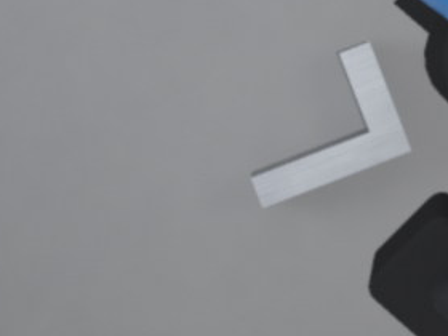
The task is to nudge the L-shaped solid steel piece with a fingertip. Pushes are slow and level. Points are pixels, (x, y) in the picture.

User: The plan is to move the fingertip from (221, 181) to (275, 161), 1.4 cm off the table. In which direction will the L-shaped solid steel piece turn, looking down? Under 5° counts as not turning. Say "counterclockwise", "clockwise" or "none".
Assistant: none
